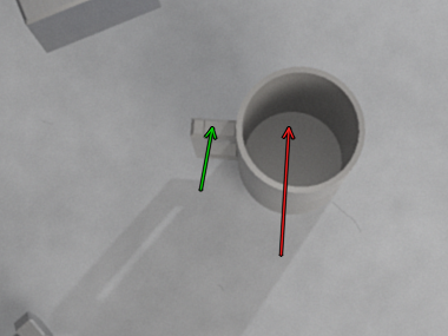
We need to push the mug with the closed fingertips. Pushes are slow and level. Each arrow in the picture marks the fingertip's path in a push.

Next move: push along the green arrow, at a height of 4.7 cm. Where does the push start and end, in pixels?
From (200, 189) to (212, 128)

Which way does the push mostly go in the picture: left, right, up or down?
up

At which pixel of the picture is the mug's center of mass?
(285, 147)

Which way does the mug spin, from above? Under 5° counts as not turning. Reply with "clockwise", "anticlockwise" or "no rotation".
clockwise
